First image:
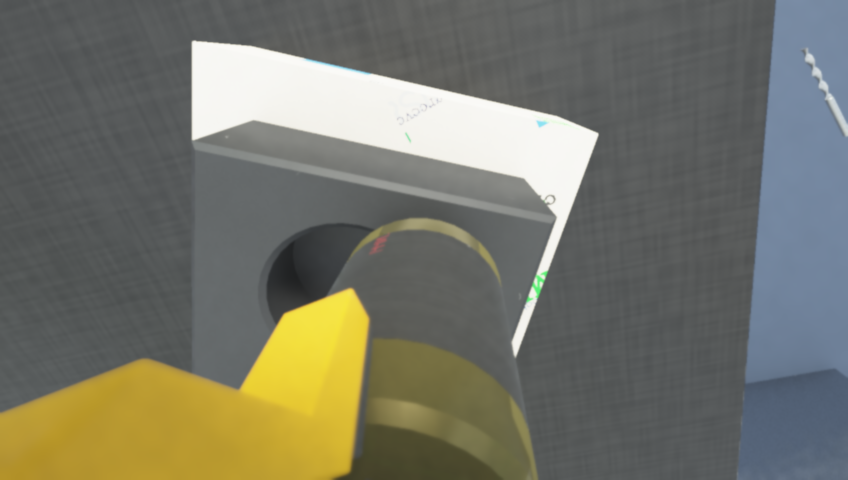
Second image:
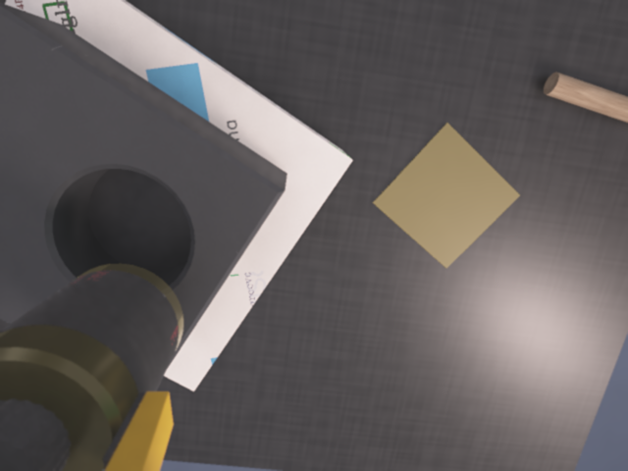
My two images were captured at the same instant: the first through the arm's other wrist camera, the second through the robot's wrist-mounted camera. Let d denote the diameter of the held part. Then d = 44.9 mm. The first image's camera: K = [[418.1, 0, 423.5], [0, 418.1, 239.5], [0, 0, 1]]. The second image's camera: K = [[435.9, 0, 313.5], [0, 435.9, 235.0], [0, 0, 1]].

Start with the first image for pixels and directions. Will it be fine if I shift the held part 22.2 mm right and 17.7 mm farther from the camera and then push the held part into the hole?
Not yet. That move goes the wrong way. Tilt the held part's back end 4.6° right, pivoting on its leading end. Move the held part 22.2 mm left and 17.7 mm farther from the camera. Then guide it straight in.
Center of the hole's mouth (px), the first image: (345, 304)
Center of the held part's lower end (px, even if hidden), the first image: (421, 289)
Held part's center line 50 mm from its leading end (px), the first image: (398, 425)
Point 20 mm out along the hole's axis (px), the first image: (333, 341)
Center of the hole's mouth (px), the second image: (120, 237)
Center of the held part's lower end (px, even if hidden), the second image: (124, 319)
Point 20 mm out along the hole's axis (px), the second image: (98, 254)
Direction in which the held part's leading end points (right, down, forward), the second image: [-0.08, -0.22, 0.97]
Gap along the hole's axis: 13.0 mm
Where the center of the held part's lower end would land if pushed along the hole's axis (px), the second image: (136, 304)
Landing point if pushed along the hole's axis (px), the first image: (422, 269)
